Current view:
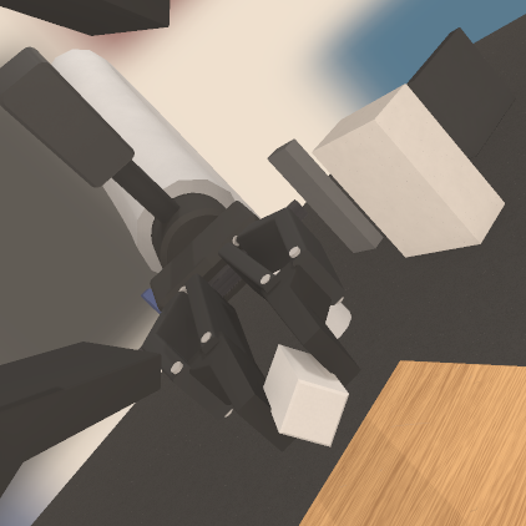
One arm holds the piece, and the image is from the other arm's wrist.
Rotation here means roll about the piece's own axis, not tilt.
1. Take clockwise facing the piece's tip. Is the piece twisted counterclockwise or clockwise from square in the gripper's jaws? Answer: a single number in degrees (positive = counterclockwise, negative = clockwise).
+26.7
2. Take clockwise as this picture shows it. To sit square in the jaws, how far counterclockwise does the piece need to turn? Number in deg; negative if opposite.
-26.7
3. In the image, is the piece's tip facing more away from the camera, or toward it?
toward
